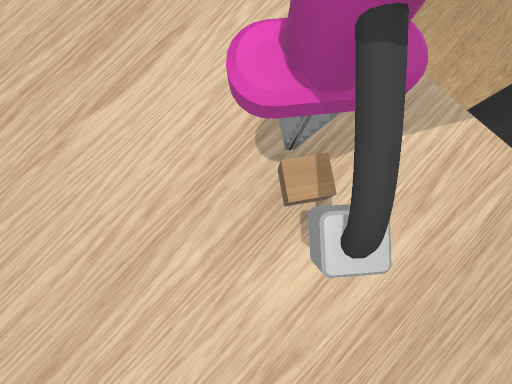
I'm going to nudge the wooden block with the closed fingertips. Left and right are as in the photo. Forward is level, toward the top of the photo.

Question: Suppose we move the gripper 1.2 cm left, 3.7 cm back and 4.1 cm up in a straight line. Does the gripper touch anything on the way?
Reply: Yes.
